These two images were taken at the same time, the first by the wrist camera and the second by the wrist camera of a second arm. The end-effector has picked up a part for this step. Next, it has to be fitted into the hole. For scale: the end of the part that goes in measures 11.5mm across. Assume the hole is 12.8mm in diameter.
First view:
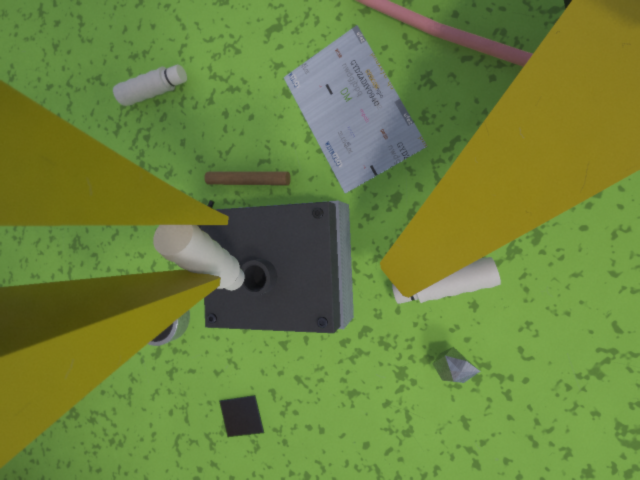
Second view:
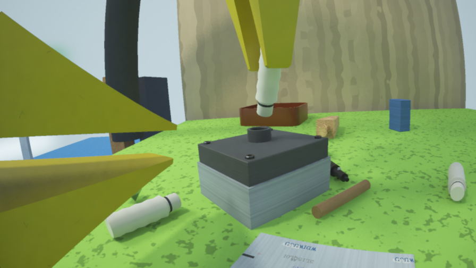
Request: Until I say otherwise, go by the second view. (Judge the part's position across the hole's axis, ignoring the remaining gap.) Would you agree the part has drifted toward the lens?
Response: No
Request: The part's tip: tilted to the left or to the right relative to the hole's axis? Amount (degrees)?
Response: Left, 9.5°
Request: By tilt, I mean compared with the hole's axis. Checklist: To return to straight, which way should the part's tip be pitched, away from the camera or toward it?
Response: The tip should be pitched 22.5° toward the camera.
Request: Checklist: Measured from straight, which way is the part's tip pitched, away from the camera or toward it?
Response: The tip is pitched 22.5° away from the camera.
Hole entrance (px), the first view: (253, 278)
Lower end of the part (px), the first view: (233, 278)
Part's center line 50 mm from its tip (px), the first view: (177, 238)
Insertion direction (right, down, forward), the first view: [0.30, 0.00, 0.95]
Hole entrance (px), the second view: (259, 128)
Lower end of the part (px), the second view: (264, 113)
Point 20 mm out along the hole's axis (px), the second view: (257, 101)
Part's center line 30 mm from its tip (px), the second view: (269, 75)
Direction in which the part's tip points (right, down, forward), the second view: [-0.05, 0.83, 0.55]
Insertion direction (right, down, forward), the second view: [0.08, 0.98, 0.18]
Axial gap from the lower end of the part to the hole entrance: 10.8 mm
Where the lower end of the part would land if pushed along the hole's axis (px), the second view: (265, 127)
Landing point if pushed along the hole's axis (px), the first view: (244, 276)
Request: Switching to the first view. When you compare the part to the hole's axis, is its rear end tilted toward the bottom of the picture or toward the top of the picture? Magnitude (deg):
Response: Up, 21.3°
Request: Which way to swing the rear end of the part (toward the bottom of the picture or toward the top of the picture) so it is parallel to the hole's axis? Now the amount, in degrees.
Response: Down, 21.3°
